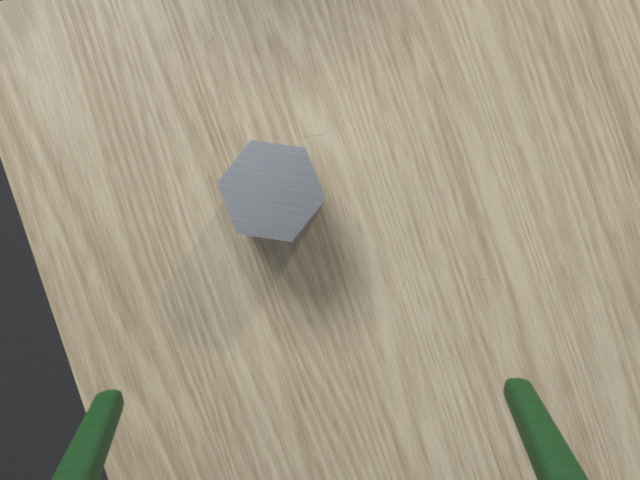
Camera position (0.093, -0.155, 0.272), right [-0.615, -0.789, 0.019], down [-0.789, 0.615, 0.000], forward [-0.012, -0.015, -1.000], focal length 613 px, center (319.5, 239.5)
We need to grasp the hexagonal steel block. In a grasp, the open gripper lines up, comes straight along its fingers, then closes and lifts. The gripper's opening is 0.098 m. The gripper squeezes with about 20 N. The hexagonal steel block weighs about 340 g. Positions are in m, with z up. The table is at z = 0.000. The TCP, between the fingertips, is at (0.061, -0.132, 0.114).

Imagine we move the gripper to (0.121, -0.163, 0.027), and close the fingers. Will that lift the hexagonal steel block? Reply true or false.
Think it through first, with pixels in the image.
Open fingertips: (157, 174) and (403, 168)
Their height above the table: 0.027 m
Way in: clear.
The fingers overlap it by 0.015 m from their tips.
Width at the pads: 0.039 m
Once gripped, the pads press on it about 10° from head-on.
Weight: about 340 g
Center of mass: (274, 194)
The pads can hold that.
Answer: true

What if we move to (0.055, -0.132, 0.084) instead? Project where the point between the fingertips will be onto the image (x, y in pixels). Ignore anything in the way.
(325, 383)

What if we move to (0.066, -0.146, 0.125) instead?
(347, 352)

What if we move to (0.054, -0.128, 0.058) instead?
(314, 376)
